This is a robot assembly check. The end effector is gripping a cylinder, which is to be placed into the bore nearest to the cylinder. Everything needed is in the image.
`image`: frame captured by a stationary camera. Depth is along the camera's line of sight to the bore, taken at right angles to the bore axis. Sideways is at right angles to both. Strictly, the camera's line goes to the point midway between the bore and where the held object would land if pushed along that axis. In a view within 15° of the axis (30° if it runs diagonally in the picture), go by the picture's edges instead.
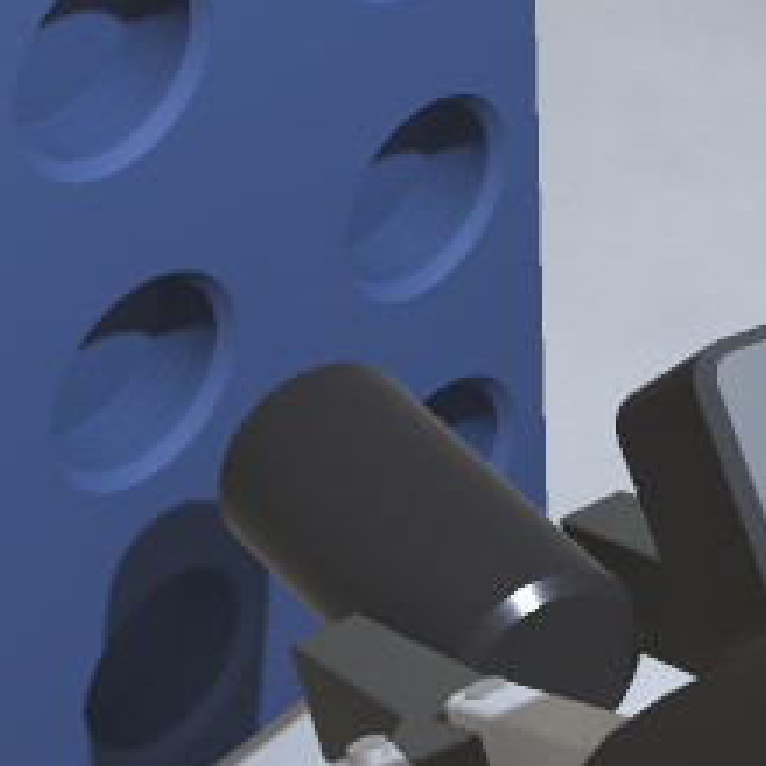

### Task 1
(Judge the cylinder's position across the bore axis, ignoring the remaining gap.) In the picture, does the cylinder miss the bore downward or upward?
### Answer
It misses upward in the picture.
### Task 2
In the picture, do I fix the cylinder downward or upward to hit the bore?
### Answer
Fix it downward in the picture.
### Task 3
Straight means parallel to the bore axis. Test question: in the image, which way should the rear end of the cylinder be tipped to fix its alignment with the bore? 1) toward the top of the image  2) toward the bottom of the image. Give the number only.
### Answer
1
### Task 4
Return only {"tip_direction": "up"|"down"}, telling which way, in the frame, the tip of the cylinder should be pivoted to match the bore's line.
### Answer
{"tip_direction": "down"}
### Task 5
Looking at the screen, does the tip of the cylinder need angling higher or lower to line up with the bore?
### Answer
Lower
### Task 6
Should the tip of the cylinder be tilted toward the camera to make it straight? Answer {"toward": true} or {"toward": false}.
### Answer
{"toward": true}
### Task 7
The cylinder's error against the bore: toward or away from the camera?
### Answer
Away
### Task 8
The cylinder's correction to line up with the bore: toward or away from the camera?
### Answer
Toward
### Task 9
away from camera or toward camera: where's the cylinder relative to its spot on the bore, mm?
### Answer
away from camera, 2 mm
